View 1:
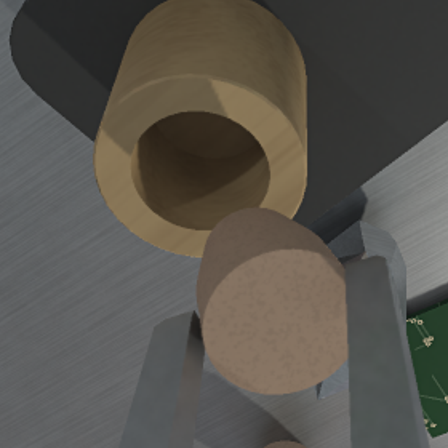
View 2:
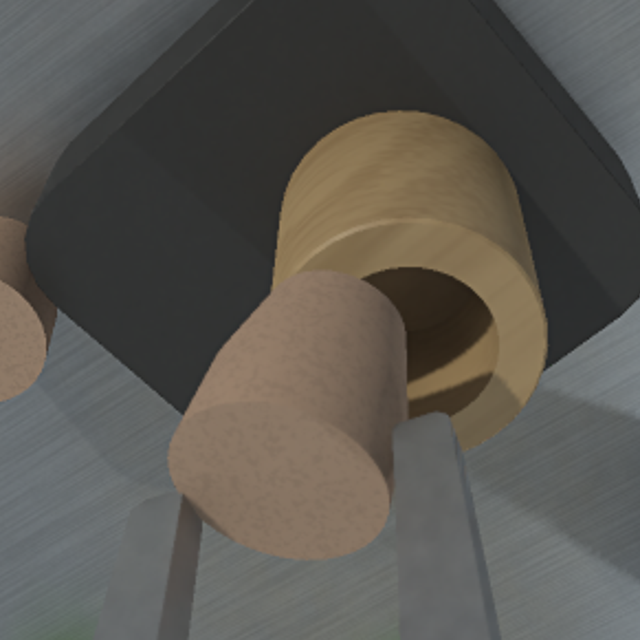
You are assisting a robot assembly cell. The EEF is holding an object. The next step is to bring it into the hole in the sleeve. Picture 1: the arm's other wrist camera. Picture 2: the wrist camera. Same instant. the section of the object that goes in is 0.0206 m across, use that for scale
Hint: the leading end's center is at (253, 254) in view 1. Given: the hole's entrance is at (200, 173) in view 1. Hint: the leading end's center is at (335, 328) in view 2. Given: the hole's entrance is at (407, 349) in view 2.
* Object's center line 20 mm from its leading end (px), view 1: (280, 313)
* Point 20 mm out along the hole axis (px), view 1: (189, 248)
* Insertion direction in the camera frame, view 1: [-0.04, -0.63, 0.78]
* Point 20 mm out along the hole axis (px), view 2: (413, 447)
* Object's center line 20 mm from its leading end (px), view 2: (286, 461)
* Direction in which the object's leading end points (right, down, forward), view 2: [0.20, -0.72, 0.66]
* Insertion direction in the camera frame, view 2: [-0.03, -0.59, 0.81]
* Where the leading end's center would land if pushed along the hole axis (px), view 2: (336, 284)
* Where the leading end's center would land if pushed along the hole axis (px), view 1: (256, 218)
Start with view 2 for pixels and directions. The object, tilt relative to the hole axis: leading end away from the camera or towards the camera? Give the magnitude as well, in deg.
Towards, 11°
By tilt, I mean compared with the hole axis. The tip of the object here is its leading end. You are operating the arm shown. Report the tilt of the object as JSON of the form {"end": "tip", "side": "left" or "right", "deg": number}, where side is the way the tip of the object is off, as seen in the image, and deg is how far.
{"end": "tip", "side": "right", "deg": 13}
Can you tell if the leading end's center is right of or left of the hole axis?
Left
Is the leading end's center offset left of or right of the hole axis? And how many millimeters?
Left, 8.1 mm
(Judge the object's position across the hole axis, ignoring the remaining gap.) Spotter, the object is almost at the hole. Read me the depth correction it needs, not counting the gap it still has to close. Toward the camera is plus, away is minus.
-8.6 mm
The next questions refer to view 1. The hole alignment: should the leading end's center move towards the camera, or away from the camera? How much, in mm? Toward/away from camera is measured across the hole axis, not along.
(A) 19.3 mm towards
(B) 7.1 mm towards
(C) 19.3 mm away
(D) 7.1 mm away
B
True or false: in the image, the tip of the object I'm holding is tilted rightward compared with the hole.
False
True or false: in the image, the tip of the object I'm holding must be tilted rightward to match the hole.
True
